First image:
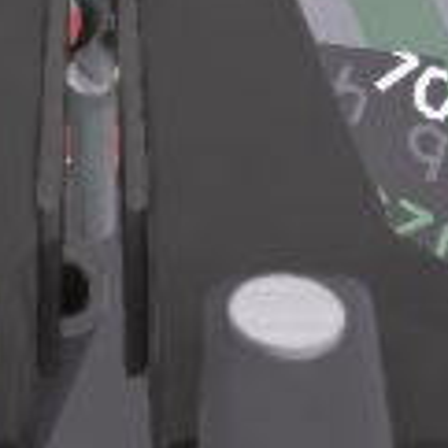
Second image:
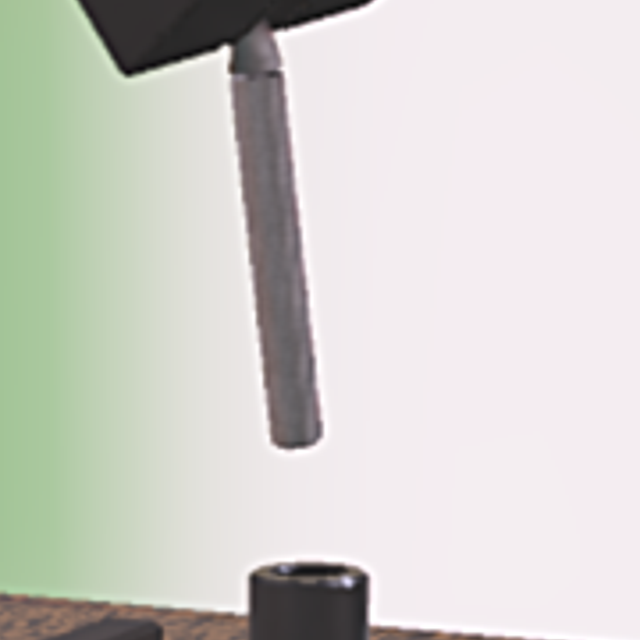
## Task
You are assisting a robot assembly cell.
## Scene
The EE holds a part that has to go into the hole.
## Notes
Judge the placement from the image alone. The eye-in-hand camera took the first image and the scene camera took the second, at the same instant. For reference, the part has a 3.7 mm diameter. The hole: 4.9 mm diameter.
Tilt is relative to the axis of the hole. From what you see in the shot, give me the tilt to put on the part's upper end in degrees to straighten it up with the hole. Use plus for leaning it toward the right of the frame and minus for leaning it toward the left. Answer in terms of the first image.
9°
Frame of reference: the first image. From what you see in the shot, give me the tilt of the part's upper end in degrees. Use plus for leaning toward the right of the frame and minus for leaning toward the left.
-9°
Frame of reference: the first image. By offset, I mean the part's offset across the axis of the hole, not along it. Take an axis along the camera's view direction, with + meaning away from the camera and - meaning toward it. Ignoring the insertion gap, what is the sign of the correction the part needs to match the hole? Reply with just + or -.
-
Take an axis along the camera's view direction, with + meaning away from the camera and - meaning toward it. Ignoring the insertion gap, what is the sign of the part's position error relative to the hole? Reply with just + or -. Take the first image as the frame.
+
